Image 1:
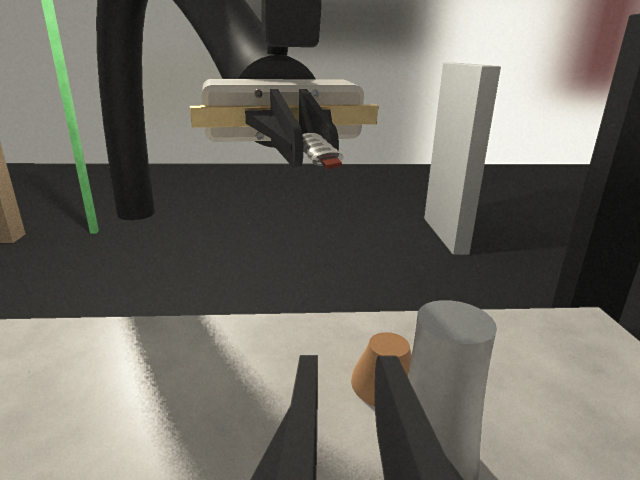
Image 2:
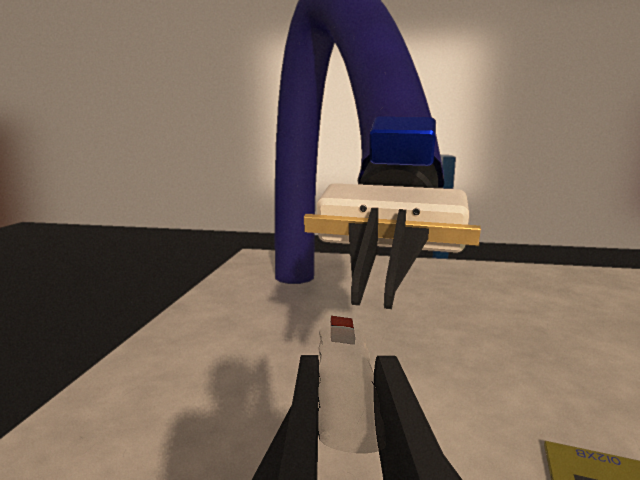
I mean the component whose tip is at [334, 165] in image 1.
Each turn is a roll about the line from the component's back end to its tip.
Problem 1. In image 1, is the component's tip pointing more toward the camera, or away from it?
Toward

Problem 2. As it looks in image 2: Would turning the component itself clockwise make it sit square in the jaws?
No

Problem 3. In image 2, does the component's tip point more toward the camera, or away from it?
Away

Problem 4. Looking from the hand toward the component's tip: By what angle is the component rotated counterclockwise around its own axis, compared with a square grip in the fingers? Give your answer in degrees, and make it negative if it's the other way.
-8
